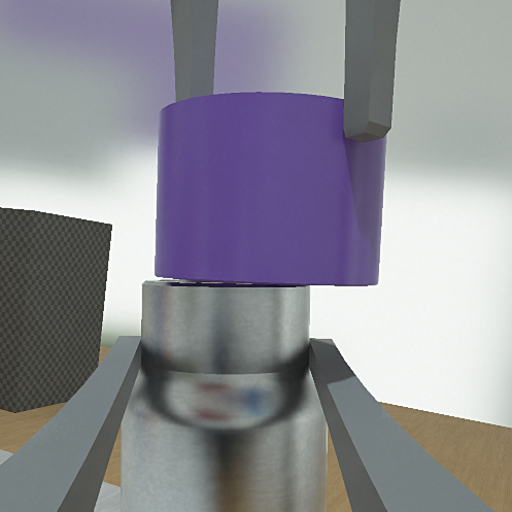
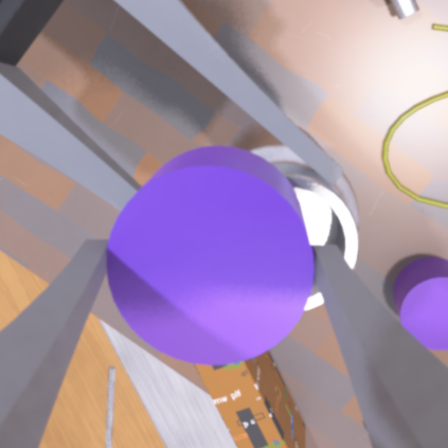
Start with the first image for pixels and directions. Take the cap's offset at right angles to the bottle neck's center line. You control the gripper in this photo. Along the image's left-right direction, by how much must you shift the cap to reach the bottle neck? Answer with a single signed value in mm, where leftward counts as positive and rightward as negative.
+8.2 mm
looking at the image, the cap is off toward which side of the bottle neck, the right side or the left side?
the right side
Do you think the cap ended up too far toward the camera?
Yes
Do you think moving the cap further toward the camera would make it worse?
Yes
